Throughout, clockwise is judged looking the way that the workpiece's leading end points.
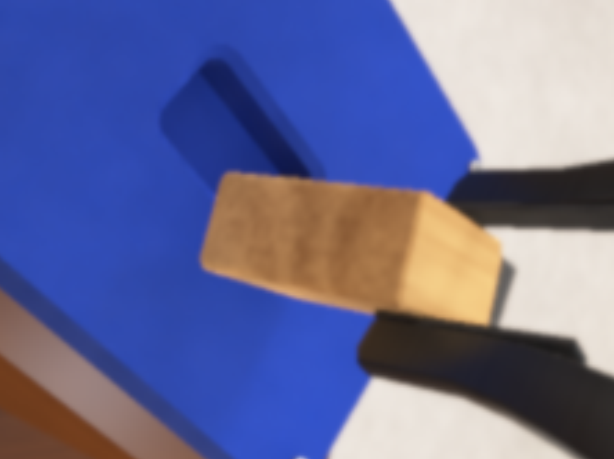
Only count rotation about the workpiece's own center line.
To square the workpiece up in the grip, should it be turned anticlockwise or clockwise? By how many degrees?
clockwise, 26°
